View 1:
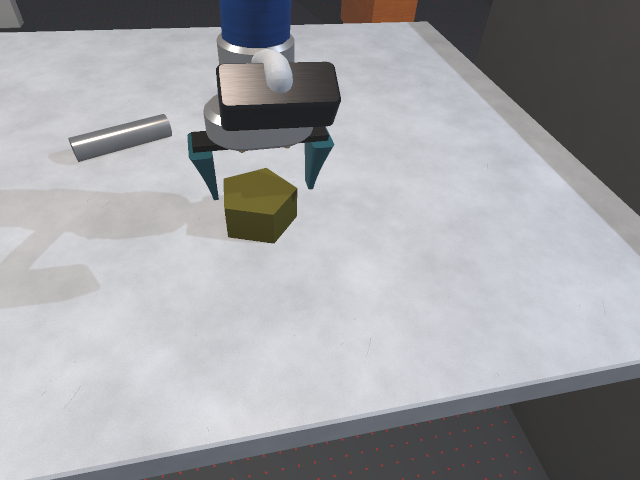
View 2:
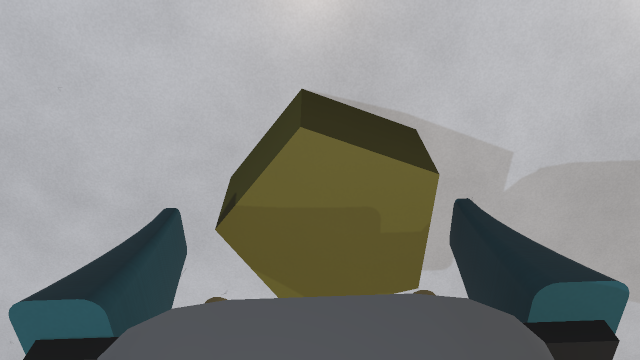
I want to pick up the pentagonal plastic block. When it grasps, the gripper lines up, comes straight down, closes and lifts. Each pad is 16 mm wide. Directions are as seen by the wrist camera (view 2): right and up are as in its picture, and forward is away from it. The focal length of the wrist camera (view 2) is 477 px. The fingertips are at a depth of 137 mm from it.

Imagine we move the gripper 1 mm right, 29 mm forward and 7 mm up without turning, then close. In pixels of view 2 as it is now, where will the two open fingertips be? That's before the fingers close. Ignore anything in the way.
(209, 201) and (430, 194)

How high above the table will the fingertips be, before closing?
10 mm

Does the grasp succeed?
Yes

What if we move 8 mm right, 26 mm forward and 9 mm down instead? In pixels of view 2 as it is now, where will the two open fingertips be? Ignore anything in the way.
(229, 247) and (455, 240)

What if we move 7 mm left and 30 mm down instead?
(161, 335) and (428, 325)
